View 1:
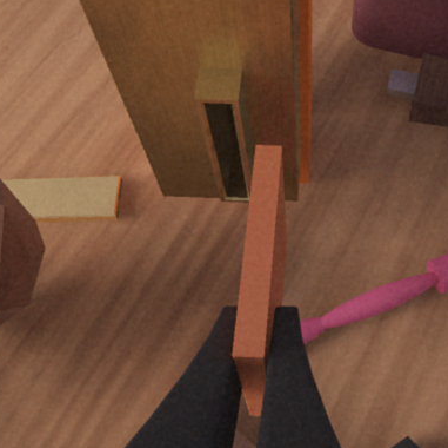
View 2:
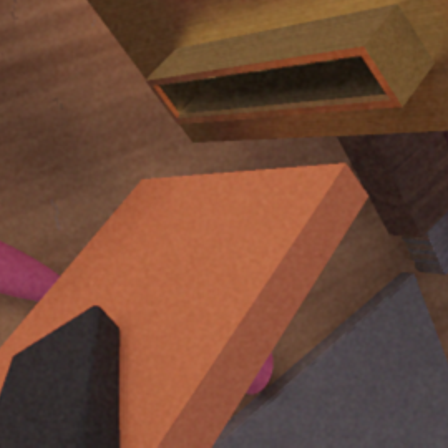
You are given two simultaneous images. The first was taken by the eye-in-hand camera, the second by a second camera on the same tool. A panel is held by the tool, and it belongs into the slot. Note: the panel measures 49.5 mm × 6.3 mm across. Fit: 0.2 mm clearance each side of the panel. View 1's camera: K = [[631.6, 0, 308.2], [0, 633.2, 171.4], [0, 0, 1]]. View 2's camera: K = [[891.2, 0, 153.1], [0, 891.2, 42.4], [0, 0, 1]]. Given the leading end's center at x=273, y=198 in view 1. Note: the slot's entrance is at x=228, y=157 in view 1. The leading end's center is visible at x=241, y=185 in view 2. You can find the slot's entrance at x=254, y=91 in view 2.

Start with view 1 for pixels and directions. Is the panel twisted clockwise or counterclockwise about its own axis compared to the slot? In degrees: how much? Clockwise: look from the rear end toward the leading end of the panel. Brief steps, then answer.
Across its leading end, its midline runs from x=261, y=197 to x=284, y=198
Matched to the slot, that would run from x=261, y=197 to x=284, y=198
So it's rolled about 0°
Final answer: 0°
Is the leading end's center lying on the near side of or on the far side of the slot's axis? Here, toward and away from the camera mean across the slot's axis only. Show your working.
View 1: leading end at x=273, y=198, slot at x=228, y=157
View 2: leading end at x=241, y=185, slot at x=254, y=91
Let g be the gap along the axis, d the offset away from view 1's camera, and s the offset to the right in view 1
s ≈ 13.4 mm
In view 1 it looks 9.5 mm out along the axis: 0.86 g + 0.5 d - 0.02 s = 9.5
In view 2 it looks 8.4 mm across the axis (right is positive): -0.54 d + 0.84 s = 8.4
Solving: g = 8.3 mm, d = 5.3 mm
Final answer: far side
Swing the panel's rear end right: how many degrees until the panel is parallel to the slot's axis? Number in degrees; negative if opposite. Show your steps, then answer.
Leading end at x=273, y=198
50 mm back along its center line: x=256, y=381
If it were straight, that would be at x=258, y=385
The difference has a component of 2.4 px left
At about 4.25 px/mm, that's 2.4 / 4.25 = 0.6 mm
Its rear end leans asin(0.6 / 50) = 1° that way, so its leading end points right
Final answer: 1
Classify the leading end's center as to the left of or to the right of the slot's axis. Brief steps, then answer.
Leading end at x=273, y=198, slot at x=228, y=157
Gap along the axis ≈ 8.3 mm
Pushed straight in, it lands at x=275, y=171
Its miss has a component of 48.1 px right
Scale that way ≈ 3.6 px/mm
Offset = 48.1 / 3.6 = 13.4 mm
Final answer: right
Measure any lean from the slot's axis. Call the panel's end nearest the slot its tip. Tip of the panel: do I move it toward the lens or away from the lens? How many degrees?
Toward the lens, 4°
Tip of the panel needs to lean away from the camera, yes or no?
No
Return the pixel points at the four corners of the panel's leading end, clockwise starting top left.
x=256, y=144, x=281, y=145, x=286, y=240, x=266, y=239
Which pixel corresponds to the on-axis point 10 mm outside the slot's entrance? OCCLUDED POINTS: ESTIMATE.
x=224, y=190
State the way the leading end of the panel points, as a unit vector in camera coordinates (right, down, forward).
[0.04, -0.83, 0.56]
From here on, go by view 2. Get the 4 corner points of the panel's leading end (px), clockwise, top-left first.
x=142, y=178, x=346, y=162, x=369, y=195, x=162, y=203
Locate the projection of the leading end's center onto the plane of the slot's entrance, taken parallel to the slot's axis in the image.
x=269, y=151
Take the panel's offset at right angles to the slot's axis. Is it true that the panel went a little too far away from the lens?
Yes
